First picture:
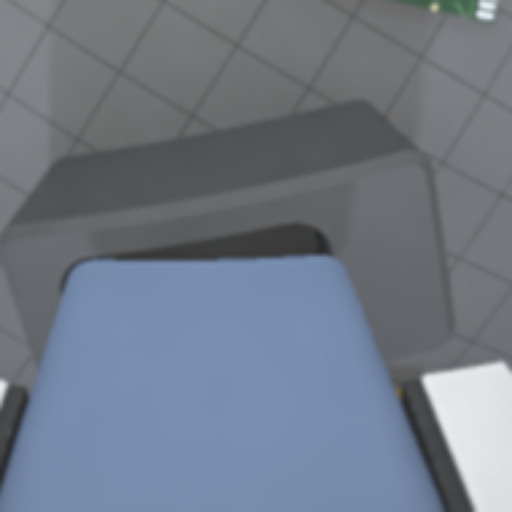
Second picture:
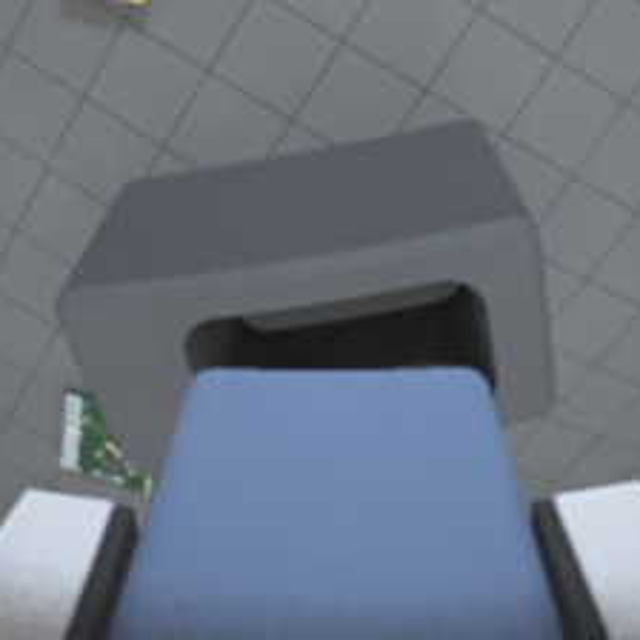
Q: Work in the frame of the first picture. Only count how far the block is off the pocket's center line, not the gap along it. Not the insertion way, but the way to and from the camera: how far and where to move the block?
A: 3.6 mm farther from the camera
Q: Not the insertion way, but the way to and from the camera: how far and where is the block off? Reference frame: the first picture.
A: 3.6 mm too close to the camera
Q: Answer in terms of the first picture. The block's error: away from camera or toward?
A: Toward the camera.
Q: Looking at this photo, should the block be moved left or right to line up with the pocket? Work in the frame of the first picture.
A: It should be moved left.
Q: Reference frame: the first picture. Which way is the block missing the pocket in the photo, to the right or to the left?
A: It's missing it to the right.
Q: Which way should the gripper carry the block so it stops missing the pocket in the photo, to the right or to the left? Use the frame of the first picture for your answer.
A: It should carry it to the left.
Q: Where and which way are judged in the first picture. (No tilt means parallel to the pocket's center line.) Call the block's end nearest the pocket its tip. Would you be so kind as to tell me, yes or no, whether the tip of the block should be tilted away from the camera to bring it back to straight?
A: Yes
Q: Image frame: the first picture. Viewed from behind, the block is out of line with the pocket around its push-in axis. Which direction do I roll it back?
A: Counterclockwise
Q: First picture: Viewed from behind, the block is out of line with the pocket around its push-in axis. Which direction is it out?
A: Clockwise
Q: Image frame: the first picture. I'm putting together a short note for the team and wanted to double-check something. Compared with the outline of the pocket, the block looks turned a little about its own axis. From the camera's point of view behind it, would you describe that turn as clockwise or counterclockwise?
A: Clockwise
